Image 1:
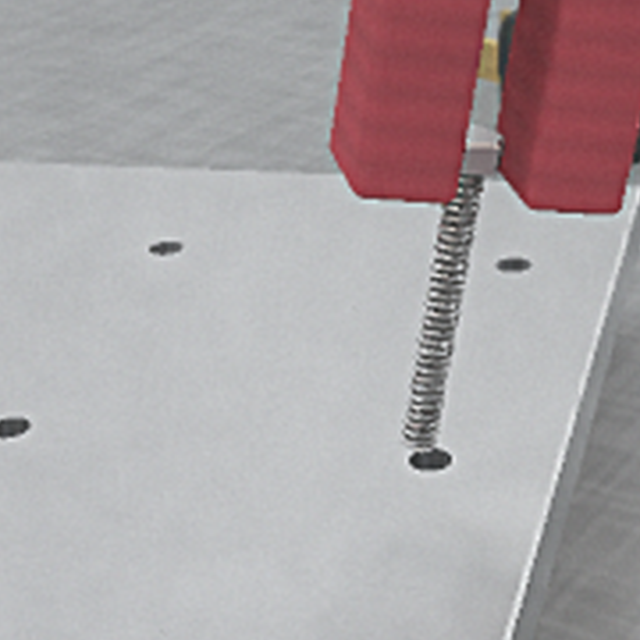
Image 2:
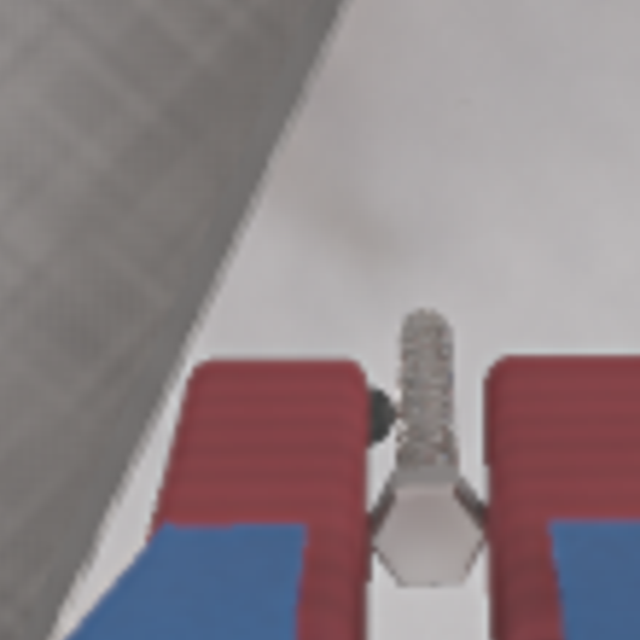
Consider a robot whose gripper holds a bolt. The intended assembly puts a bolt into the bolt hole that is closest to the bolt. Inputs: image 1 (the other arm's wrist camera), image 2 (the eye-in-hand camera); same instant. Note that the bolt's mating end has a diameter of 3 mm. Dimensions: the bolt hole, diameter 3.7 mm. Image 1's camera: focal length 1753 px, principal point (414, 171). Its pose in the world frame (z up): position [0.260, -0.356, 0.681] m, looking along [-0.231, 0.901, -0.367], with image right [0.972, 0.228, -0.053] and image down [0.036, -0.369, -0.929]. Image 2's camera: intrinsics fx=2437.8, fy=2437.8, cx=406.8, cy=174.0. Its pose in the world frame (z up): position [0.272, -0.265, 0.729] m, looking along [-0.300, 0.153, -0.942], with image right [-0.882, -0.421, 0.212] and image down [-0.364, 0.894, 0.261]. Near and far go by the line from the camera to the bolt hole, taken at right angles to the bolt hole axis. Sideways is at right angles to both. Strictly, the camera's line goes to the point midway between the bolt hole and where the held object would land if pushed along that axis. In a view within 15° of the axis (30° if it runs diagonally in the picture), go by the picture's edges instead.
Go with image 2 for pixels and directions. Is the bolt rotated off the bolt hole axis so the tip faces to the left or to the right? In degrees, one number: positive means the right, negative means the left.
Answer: 11
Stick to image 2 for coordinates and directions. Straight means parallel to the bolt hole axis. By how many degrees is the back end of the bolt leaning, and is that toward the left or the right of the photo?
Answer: 11°, toward the left.
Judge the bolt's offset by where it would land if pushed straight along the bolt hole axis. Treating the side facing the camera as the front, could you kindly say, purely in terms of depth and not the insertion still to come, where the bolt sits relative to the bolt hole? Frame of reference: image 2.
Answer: In front of it
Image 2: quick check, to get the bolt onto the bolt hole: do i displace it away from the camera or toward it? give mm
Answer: away from the camera, 4.8 mm
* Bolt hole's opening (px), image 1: (430, 459)
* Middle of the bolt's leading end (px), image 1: (417, 444)
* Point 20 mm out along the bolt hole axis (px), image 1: (418, 244)
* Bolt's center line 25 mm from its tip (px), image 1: (470, 150)
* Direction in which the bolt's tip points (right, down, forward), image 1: [-0.16, 0.93, 0.32]
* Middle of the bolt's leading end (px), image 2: (425, 333)
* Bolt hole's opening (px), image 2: (363, 417)
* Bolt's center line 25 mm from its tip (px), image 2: (428, 526)
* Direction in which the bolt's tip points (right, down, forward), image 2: [0.00, -0.27, 0.96]
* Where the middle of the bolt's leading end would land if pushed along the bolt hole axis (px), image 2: (403, 300)
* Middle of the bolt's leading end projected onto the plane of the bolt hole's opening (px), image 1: (421, 505)
